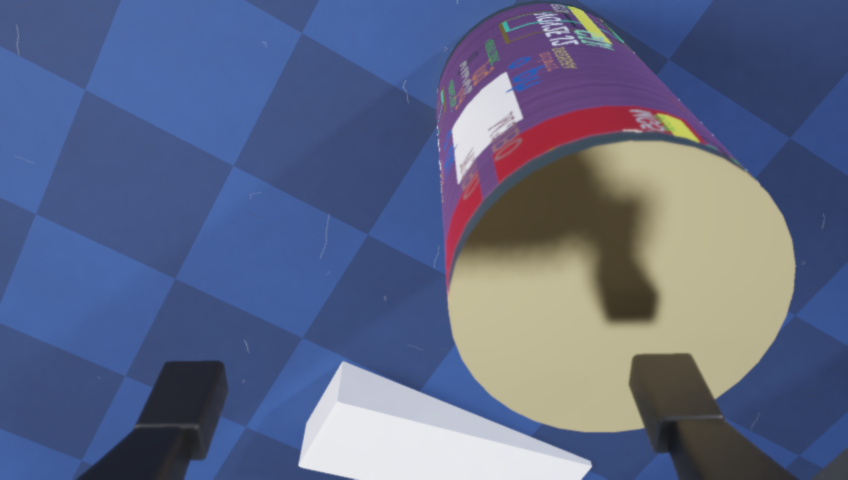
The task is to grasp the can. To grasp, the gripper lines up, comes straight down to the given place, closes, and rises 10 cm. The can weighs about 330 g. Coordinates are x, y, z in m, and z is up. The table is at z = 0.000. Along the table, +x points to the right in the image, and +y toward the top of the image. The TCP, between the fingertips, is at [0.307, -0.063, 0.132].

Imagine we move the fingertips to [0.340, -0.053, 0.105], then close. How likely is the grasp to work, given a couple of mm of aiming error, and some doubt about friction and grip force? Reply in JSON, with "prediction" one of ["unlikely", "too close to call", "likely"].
{"prediction": "too close to call"}

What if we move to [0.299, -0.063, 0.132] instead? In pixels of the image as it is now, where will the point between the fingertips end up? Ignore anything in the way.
[385, 373]

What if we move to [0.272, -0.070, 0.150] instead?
[226, 474]

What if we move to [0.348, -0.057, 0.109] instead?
[624, 282]

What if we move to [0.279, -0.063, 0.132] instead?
[278, 373]
